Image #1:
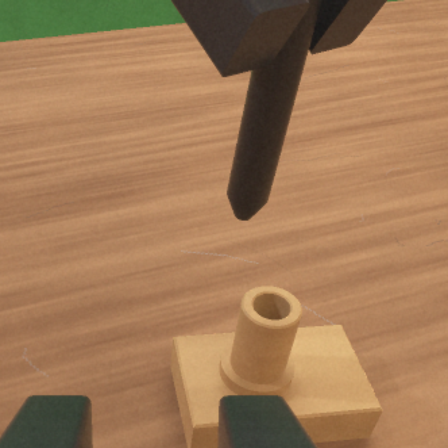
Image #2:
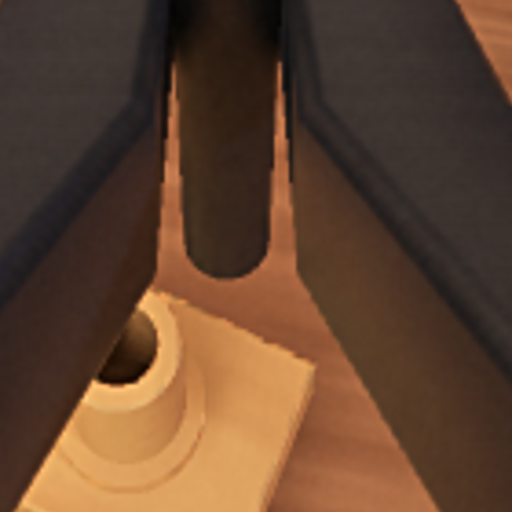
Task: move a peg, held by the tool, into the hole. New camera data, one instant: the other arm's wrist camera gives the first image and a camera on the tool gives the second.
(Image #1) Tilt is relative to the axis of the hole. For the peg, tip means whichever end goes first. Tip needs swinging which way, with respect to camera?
Toward the camera.

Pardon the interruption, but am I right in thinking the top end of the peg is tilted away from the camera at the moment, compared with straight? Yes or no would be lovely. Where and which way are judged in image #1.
No

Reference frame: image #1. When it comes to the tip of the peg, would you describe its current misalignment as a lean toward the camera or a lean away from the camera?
Away

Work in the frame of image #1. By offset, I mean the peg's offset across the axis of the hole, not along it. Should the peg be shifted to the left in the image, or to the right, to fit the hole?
It should be shifted to the right.

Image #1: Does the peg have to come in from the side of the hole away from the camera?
No

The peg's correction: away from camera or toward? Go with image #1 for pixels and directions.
Away from the camera.

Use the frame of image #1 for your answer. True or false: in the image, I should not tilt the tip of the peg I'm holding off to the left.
True

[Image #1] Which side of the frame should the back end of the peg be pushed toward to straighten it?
Left

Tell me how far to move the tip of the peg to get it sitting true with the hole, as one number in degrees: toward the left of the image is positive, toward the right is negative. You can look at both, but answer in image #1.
-3°
